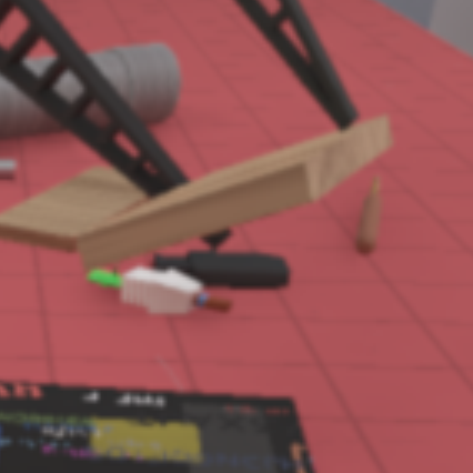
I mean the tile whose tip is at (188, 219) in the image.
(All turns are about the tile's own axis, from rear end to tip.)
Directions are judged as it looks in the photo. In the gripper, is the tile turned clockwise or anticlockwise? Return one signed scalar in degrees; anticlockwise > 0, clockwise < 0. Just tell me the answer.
-26
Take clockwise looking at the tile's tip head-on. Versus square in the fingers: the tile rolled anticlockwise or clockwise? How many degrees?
26 degrees clockwise
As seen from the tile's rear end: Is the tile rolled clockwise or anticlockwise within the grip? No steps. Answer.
Anticlockwise
